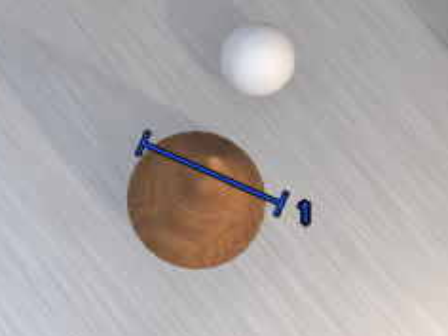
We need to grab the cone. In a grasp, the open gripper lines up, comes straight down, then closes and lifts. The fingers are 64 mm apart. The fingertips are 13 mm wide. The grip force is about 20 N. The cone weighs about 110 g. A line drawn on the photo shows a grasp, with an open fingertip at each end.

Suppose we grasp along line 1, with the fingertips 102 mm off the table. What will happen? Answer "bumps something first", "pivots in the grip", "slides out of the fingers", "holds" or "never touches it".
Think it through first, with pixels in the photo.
Open fingertips: (143, 143) and (281, 203)
Way in: clear.
The fingers overlap it by 16 mm from their tips.
Width at the pads: 14 mm
Once gripped, the pads press on it about 15° from head-on.
Weight: about 110 g
Center of mass: (200, 191), 1 mm horizontally from the middle of where it's gripped
The pads can hold that.
Answer: holds
